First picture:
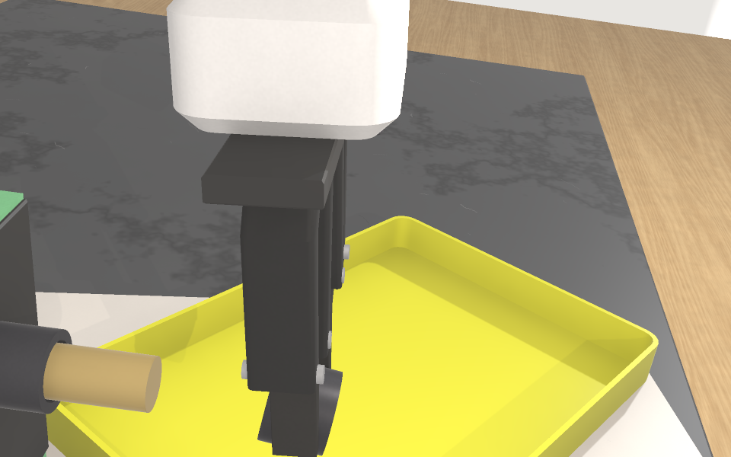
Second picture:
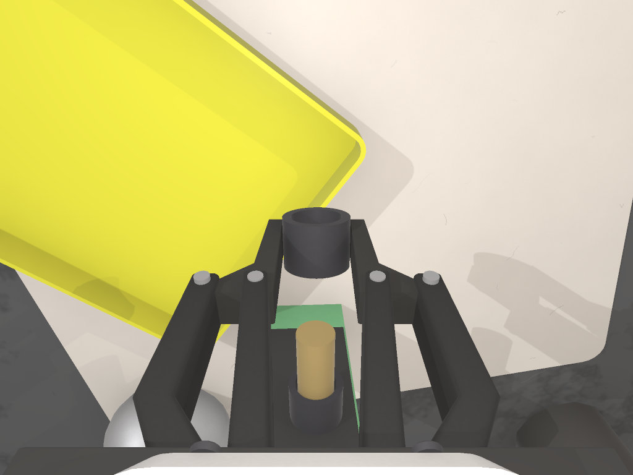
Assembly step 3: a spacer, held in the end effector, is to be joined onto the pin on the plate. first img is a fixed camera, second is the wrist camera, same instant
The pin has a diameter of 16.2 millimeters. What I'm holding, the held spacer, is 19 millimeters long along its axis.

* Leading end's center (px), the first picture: (268, 397)
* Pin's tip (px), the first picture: (153, 384)
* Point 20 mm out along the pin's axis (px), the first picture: (222, 393)
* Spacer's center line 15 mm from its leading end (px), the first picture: (319, 410)
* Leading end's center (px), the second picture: (316, 265)
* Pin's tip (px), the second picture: (315, 333)
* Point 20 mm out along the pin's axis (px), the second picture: (315, 292)
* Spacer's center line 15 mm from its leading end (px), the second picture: (316, 226)
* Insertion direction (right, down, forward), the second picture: [0.00, 0.89, 0.46]
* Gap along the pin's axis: 3.3 cm
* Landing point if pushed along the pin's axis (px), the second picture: (317, 335)
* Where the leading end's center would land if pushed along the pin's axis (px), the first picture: (153, 382)

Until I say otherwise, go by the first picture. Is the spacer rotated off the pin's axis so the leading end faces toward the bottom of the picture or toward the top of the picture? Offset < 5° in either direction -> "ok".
Up

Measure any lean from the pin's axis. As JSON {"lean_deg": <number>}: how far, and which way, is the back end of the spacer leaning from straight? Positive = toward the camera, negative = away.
{"lean_deg": -5}

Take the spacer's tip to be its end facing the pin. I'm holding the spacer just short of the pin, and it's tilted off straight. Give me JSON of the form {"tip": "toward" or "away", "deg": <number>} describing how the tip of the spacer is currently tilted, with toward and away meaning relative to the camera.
{"tip": "toward", "deg": 5}

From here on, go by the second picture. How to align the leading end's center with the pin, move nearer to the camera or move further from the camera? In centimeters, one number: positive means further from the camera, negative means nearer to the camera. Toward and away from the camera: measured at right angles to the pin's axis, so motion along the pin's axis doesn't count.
0.1

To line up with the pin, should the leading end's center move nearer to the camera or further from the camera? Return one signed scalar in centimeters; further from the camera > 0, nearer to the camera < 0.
0.1
